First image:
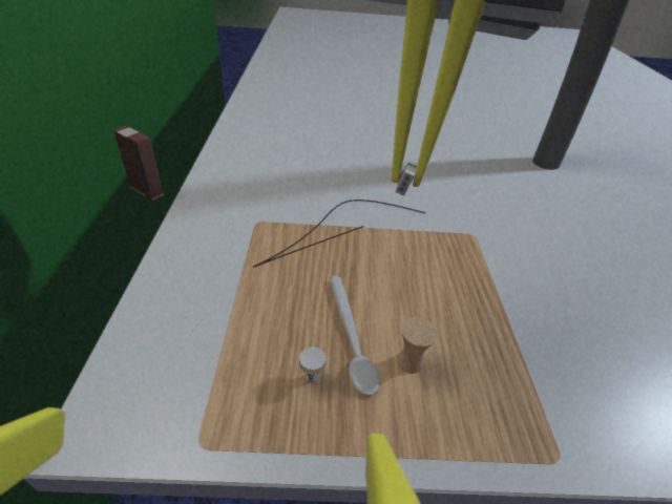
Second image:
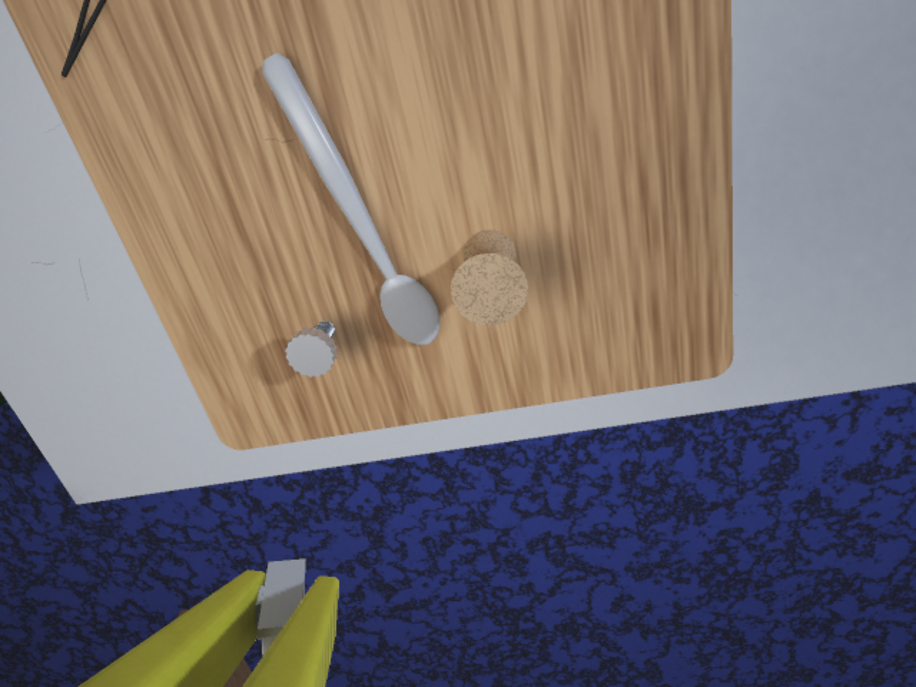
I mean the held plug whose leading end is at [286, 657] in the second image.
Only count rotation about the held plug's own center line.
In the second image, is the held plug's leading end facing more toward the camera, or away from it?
away

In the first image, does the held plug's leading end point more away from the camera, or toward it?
toward

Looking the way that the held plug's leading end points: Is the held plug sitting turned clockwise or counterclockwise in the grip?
counterclockwise
